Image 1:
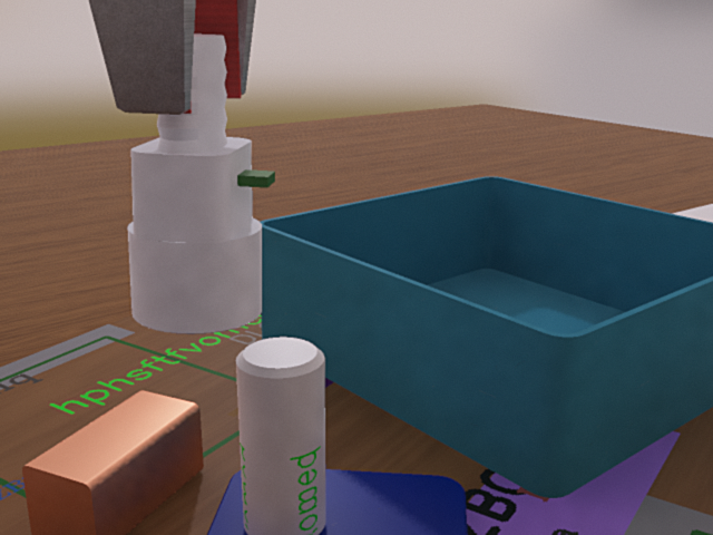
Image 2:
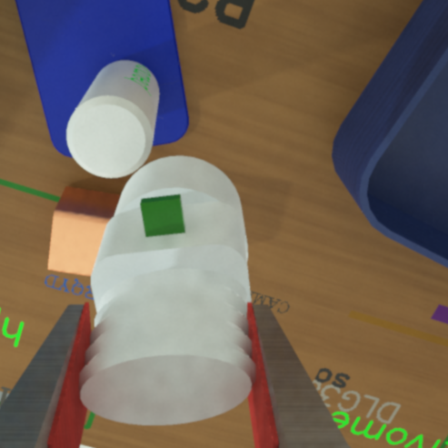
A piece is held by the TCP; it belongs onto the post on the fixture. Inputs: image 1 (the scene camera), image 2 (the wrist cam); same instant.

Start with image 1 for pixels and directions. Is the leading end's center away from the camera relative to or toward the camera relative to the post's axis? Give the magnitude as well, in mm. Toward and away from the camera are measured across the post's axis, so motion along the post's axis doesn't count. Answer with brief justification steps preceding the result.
Image 1: leading end at [198, 310], post at [280, 352]
Image 2: leading end at [179, 213], post at [108, 140]
Let g be the gap along the axis, d the offset away from image 1's camera, and s the offset to the right in image 1
s ≈ -20.9 mm
In image 1 it looks 11.1 mm out along the axis: 0.91 g + 0.41 d + 0.02 s = 11.1
In image 2 it looks 23.8 mm across the axis (right is positive): -0.71 d - 0.71 s = 23.8
Solving: g = 18.3 mm, d = -12.6 mm
Answer: 12.6 mm toward

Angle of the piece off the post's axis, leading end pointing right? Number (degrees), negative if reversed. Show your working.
Leading end at [198, 310]
50 mm back along its center line: [192, 109]
If it were straight, that would be at [185, 110]
The difference has a component of 7.3 px right
At about 4.38 px/mm, that's 7.3 / 4.38 = 1.7 mm
Its back end leans asin(1.7 / 50) = 2° that way, so its leading end points left
Answer: -2

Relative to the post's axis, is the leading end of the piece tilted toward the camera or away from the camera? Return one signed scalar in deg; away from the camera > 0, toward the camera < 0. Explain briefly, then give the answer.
If it were straight, the piece would be seen about 69° from end-on
It's seen about 70° from end-on
Its back end leans 70 - 69 = 1° away from the camera, so its leading end points toward the camera
Answer: -1

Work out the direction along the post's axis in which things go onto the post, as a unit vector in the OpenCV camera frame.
[0.00, 0.95, 0.32]

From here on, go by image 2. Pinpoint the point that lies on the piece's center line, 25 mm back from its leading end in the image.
[175, 260]

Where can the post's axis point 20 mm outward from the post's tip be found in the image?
[99, 165]

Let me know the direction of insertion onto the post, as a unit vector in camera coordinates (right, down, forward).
[0.02, -0.37, 0.93]

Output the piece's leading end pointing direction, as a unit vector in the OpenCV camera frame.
[0.05, -0.35, 0.94]

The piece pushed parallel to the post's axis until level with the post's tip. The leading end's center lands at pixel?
[180, 186]

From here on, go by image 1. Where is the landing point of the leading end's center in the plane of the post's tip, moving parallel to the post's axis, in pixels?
[202, 377]

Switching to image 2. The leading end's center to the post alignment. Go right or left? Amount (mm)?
22.2 mm left
